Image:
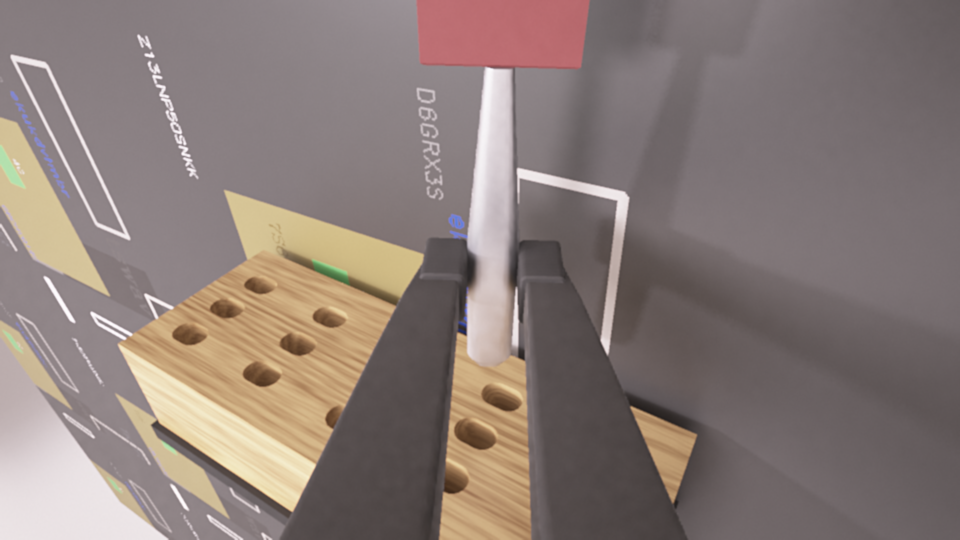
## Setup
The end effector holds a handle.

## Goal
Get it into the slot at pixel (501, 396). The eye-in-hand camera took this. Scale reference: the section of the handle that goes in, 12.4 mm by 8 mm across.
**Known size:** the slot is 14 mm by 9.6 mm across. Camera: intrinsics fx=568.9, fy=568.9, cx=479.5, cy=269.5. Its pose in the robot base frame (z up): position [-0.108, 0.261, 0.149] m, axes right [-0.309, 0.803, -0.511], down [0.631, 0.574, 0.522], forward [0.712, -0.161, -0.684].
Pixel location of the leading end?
[489, 360]
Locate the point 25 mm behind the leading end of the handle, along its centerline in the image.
[491, 295]
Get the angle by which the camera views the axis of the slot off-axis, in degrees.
40
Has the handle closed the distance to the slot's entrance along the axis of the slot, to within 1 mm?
no
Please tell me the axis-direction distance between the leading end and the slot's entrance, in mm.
25
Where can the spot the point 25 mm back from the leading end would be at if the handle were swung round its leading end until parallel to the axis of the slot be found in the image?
[490, 292]
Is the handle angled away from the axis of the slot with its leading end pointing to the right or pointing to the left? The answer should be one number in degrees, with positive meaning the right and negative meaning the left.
-1
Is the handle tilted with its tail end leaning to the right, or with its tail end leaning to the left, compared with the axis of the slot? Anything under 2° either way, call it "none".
none
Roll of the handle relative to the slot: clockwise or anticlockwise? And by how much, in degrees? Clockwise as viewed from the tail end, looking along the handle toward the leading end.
29° anticlockwise
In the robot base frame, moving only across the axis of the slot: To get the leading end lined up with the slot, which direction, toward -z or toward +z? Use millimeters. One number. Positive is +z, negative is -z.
-9
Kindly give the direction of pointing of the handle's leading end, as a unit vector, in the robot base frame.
[0.95, 0.32, -0.04]
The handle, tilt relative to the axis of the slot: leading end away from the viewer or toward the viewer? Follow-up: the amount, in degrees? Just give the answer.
3° away
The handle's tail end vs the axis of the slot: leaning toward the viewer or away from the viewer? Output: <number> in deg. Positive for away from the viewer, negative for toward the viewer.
-3
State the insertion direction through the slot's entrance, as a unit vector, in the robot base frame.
[0.94, 0.35, 0.00]
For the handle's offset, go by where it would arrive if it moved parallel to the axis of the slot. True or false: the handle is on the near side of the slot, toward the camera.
True
